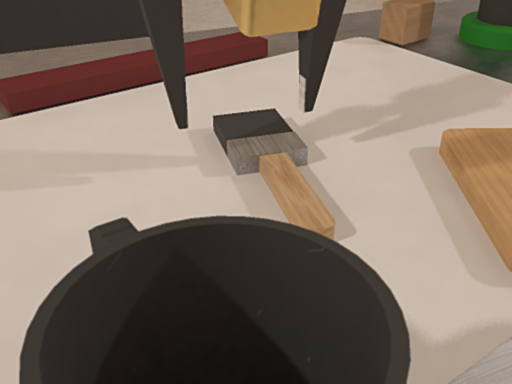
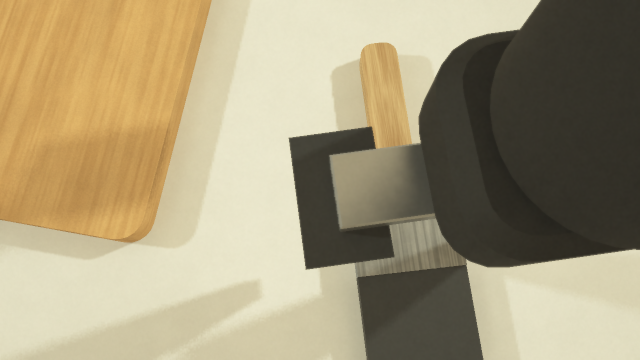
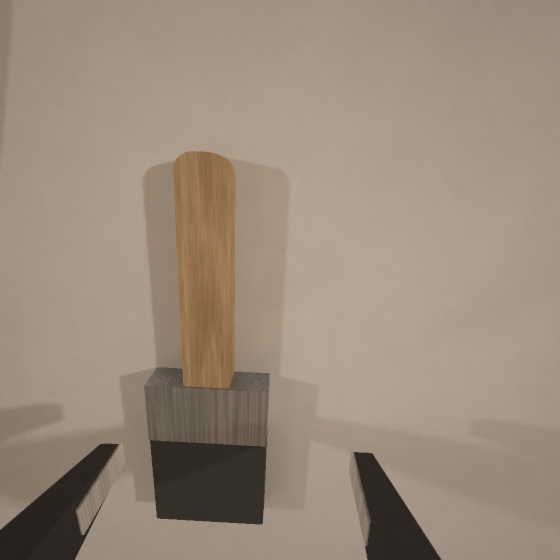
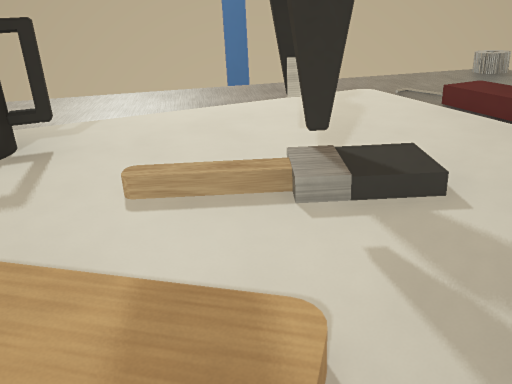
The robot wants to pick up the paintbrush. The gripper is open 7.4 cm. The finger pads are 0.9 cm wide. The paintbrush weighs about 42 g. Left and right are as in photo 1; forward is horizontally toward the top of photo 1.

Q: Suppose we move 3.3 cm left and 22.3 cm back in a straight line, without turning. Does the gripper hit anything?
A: Yes
